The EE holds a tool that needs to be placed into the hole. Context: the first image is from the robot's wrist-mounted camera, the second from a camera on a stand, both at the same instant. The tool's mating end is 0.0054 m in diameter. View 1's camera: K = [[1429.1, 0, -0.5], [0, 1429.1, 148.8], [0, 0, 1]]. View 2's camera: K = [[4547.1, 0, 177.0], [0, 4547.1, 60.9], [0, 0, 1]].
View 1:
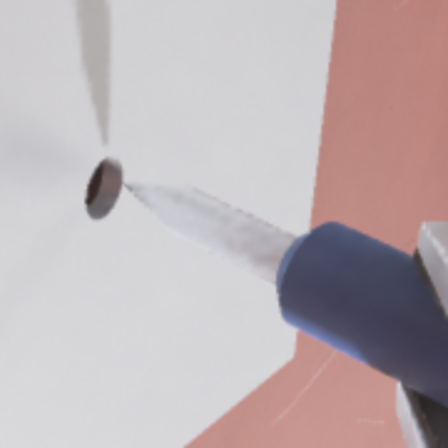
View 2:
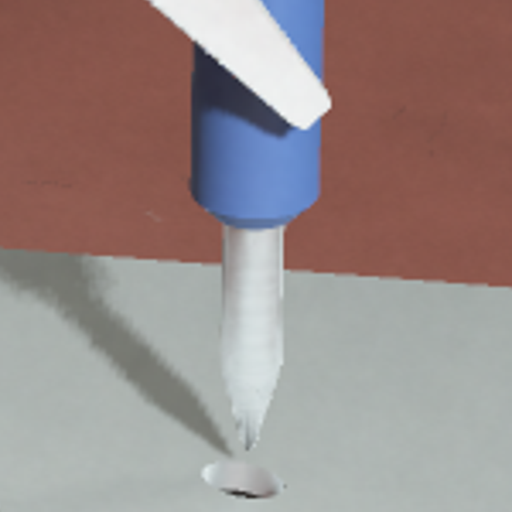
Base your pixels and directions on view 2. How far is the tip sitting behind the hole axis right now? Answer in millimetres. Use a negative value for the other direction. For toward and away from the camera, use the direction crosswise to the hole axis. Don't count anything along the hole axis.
+1.3
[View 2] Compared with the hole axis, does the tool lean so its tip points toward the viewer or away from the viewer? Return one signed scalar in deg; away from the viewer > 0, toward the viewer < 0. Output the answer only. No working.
+5
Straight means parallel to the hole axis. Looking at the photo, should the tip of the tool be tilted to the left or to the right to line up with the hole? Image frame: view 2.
To the left.
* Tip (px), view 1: (125, 182)
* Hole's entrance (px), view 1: (104, 188)
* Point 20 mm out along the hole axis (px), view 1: (265, 240)
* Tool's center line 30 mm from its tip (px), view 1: (355, 293)
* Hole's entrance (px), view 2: (243, 479)
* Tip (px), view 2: (248, 448)
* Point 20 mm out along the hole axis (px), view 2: (281, 273)
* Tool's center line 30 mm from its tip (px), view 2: (255, 142)
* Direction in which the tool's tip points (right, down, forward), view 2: [-0.01, 0.92, 0.40]
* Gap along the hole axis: 2.5 mm
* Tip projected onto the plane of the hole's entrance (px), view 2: (243, 473)
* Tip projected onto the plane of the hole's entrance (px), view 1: (106, 176)
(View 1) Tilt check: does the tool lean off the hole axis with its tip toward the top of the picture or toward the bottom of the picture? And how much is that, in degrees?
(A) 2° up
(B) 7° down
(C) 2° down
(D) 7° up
D
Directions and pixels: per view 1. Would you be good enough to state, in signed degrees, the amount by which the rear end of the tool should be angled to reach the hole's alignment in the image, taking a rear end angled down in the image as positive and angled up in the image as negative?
-7°
